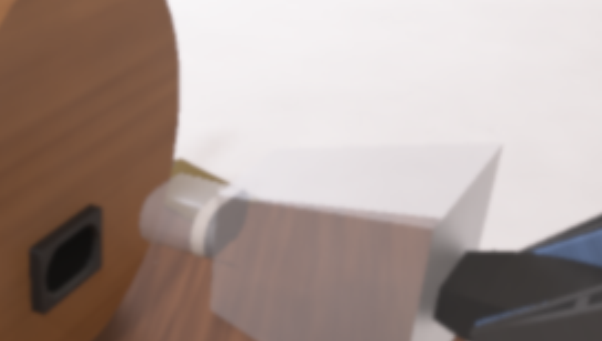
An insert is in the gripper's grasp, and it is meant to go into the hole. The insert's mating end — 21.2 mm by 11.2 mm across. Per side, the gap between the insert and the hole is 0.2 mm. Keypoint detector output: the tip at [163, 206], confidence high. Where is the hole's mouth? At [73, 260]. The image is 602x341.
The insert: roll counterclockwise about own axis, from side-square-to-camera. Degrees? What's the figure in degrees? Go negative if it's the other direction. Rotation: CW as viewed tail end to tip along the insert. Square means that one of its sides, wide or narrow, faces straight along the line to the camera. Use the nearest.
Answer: 29
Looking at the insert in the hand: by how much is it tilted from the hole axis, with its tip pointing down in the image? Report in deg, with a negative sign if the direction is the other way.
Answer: 0
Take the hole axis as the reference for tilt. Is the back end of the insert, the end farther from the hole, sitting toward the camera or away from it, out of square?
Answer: Toward the camera
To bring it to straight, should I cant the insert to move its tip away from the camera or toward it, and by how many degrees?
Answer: Tip toward the camera, 2°
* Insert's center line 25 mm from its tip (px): [267, 234]
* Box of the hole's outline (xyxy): [47, 227, 97, 294]
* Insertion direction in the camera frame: [-0.87, -0.30, 0.39]
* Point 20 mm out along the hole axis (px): [149, 283]
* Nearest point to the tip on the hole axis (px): [145, 281]
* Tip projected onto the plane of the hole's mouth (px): [89, 186]
